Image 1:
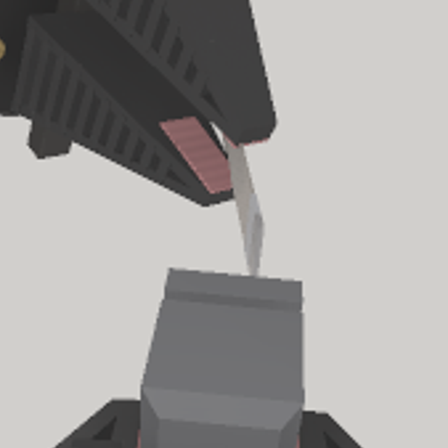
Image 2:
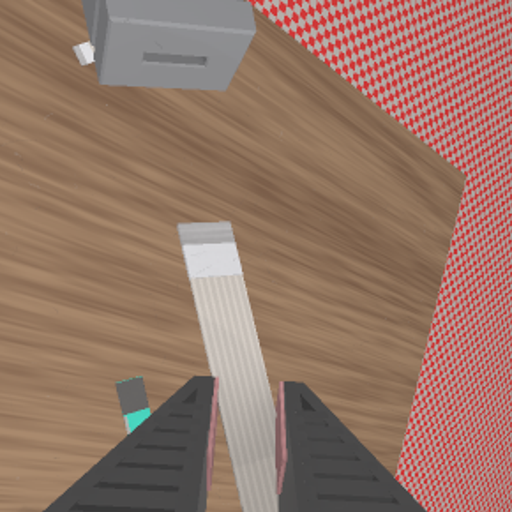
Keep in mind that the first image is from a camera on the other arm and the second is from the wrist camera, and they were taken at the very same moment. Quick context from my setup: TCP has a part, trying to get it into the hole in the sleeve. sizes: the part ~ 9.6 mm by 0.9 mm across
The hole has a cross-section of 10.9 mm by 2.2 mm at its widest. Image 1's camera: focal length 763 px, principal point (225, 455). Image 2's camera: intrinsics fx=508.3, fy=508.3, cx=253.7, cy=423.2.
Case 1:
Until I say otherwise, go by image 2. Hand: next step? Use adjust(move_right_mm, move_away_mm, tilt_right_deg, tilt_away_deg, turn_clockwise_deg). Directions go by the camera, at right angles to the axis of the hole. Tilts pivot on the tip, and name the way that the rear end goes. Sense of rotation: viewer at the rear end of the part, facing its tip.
adjust(0.9, -2.6, -2, 9, 1)

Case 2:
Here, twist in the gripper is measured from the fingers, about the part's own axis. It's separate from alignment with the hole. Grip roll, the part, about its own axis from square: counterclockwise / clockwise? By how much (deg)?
17 degrees clockwise
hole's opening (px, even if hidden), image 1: (228, 358)
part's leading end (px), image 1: (257, 256)
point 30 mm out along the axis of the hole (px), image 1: (240, 242)
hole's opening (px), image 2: (176, 60)
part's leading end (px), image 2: (203, 223)
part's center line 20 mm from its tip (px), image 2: (229, 332)
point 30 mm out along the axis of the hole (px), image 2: (212, 238)
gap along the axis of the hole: 26.4 mm
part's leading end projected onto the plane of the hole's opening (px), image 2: (173, 71)
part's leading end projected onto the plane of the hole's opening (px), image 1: (249, 361)

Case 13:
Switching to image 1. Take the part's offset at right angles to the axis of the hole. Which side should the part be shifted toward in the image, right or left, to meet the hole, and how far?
Left, 2.7 mm

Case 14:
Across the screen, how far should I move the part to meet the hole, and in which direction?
2.7 mm to the left
